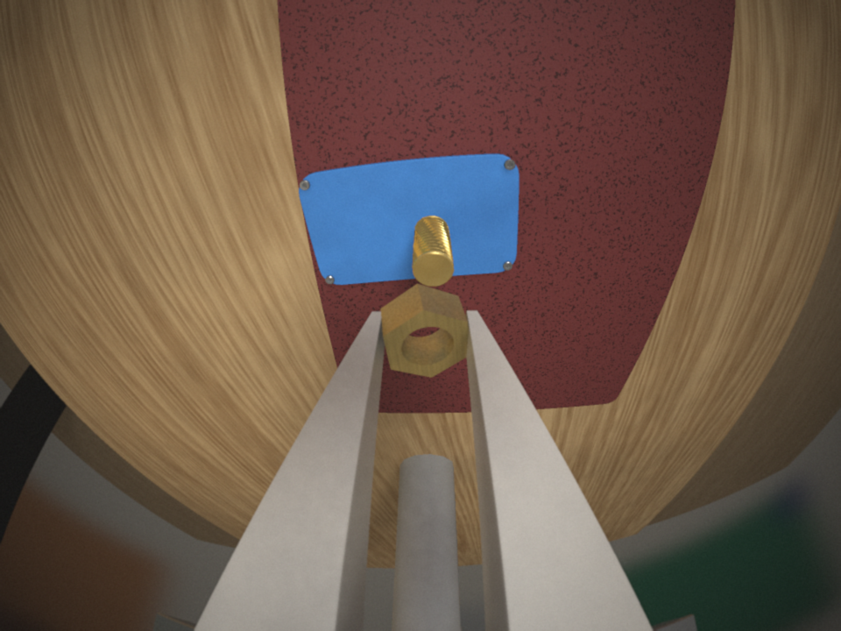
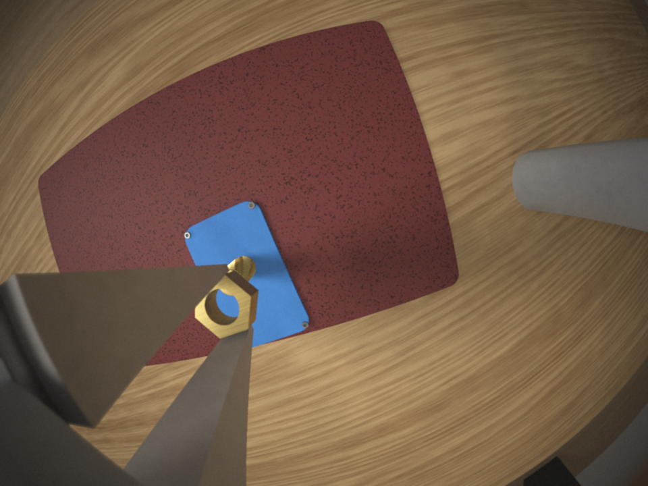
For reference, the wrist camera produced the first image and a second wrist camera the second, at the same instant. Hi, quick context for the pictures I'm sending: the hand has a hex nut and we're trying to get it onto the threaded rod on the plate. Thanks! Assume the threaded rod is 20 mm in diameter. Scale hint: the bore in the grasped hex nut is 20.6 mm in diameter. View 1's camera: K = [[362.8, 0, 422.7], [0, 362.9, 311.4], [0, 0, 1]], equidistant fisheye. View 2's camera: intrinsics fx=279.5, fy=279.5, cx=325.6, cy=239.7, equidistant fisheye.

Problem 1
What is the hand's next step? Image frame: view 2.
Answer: Tilt the hex nut's tail end 2.3 deg right and 8.1 deg down in the image, pivoting on its leading end. Shift the hex nut 9.1 mm left and 2.6 mm up in the image. Then slide it straight on.
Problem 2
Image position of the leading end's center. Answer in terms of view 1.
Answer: [421, 318]
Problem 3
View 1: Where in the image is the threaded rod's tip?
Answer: [433, 270]
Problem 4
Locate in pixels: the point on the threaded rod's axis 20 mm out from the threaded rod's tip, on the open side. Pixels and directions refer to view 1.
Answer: [433, 295]
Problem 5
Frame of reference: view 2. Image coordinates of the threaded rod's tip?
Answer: [229, 282]
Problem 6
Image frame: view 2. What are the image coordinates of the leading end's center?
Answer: [231, 300]
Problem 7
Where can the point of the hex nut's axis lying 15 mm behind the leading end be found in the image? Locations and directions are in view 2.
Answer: [222, 306]
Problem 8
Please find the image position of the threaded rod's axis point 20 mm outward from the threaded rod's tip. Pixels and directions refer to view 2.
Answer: [220, 292]
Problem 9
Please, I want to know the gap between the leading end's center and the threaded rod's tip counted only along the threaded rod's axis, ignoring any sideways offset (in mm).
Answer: 25.6 mm
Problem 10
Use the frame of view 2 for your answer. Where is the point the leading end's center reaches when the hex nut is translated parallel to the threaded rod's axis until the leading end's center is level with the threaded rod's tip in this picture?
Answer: [242, 286]
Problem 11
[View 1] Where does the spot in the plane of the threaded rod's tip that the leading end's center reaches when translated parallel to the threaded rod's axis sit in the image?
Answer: [422, 284]
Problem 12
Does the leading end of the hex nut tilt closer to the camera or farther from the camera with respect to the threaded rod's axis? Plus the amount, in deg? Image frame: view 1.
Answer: closer, 0.2 deg
